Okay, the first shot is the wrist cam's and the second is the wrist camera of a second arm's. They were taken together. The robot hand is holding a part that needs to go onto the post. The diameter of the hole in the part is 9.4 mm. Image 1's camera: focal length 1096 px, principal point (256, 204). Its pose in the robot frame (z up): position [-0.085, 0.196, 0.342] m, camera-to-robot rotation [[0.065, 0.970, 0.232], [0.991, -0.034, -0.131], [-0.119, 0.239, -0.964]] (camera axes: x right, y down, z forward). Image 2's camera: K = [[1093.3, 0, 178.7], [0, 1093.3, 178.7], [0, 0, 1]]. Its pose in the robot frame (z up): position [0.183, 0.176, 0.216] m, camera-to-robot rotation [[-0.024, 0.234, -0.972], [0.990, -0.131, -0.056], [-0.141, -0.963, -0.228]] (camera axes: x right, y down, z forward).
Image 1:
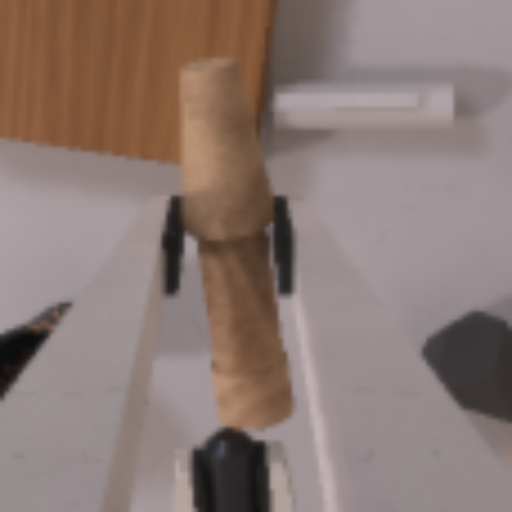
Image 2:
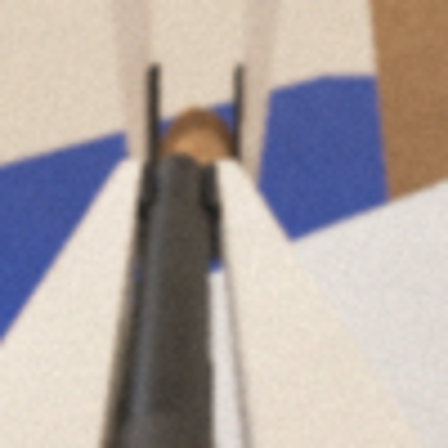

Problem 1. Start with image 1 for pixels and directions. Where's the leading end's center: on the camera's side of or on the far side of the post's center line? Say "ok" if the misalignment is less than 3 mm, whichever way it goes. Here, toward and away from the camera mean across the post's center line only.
far side
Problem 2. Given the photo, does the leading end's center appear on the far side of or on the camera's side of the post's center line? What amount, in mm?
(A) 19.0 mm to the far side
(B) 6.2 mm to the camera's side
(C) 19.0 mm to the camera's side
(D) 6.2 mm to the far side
D
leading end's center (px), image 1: (256, 412)
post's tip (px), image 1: (228, 434)
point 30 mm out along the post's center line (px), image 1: (214, 268)
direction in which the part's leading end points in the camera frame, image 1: [0.12, 0.96, 0.26]
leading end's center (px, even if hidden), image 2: (208, 207)
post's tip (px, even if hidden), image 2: (180, 173)
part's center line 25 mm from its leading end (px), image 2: (201, 171)
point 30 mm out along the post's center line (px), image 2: (183, 134)
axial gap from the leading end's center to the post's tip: 0.5 mm
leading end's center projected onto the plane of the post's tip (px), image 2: (208, 208)
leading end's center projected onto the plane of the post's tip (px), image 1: (256, 415)
